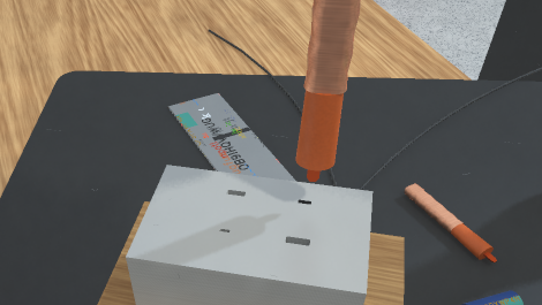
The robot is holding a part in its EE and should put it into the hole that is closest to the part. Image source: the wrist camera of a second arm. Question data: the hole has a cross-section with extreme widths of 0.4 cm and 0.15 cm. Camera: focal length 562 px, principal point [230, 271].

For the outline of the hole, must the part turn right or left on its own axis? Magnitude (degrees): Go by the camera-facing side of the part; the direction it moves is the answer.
Unclear from this view: somewhere between 10 degrees left and 25 degrees right. I'd look again from closer, or from another side.
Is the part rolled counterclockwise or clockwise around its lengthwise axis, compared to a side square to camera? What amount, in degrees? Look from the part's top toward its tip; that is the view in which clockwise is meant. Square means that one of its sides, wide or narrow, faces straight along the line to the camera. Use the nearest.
Can't tell exactly from this view: somewhere between 2 degrees clockwise and 33 degrees counterclockwise. I'd look again from closer, or from another side.
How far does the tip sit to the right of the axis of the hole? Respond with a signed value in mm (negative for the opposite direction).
1.4
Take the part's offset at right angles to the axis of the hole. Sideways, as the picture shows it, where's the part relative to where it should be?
Too far right
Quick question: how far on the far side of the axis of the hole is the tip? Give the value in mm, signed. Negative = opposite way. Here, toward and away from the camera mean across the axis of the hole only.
0.4
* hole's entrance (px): [304, 202]
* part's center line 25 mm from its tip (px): [322, 105]
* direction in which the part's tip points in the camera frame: [0.00, 0.66, 0.75]
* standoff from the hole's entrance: 8.0 mm
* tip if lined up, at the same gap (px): [307, 181]
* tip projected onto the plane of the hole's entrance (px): [309, 201]
